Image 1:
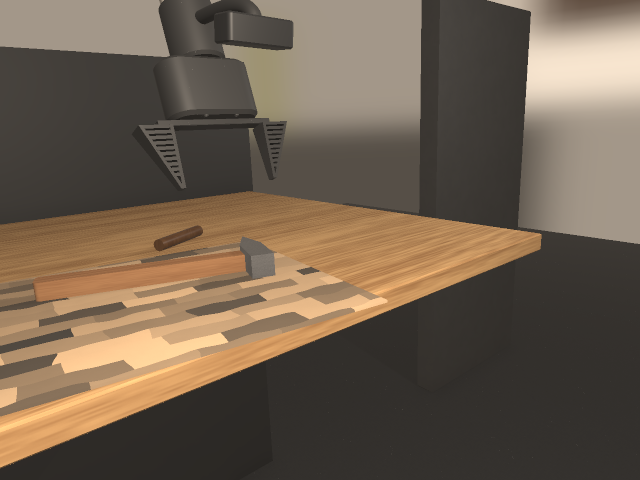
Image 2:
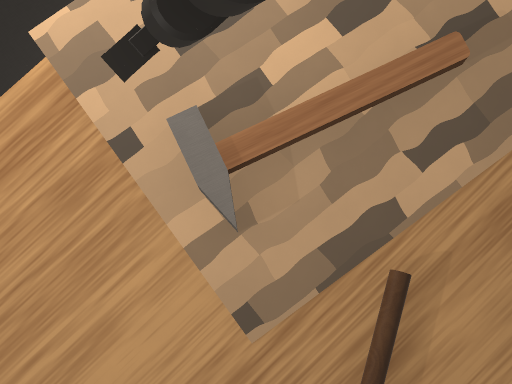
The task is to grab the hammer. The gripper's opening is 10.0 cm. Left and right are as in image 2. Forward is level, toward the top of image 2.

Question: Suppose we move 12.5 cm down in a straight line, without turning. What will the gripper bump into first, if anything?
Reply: The table
